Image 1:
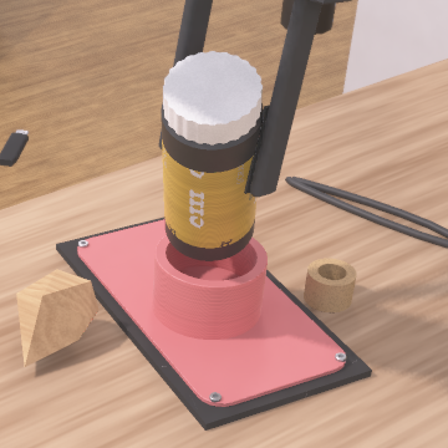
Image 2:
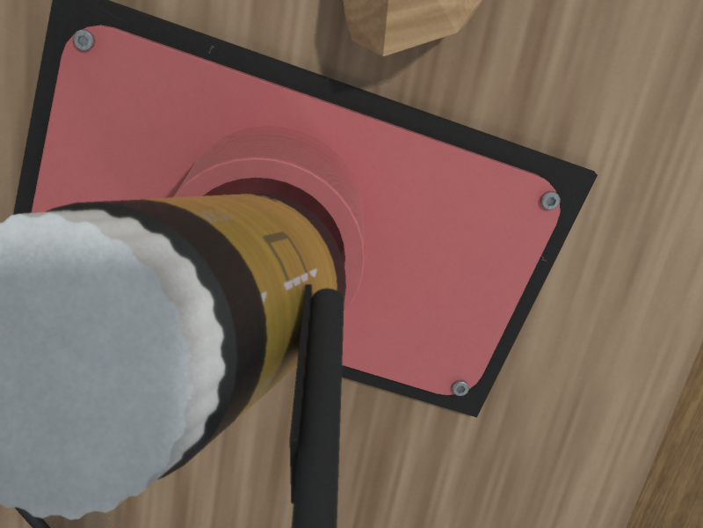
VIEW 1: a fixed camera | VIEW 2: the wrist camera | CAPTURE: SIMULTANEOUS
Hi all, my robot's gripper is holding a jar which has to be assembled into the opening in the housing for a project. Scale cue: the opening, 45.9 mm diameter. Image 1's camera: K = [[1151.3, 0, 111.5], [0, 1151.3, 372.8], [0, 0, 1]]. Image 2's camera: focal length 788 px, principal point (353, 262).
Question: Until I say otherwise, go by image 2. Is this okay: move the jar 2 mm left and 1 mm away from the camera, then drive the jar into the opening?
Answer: Not yet. Swing the jar's rear end 15° right and 15° away from the camera, pivoting on its leading end. Then make that move, and guide it straight in.
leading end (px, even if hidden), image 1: (209, 227)
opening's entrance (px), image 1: (211, 254)
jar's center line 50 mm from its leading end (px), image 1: (210, 160)
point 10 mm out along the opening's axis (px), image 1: (213, 237)
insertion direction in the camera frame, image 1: [-0.03, 0.77, 0.63]
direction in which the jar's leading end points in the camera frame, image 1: [0.06, 0.50, 0.86]
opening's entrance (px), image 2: (260, 258)
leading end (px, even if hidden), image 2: (262, 280)
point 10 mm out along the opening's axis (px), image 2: (256, 274)
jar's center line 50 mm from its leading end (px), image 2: (183, 312)
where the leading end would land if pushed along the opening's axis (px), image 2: (268, 256)
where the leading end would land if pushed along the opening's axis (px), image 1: (207, 253)
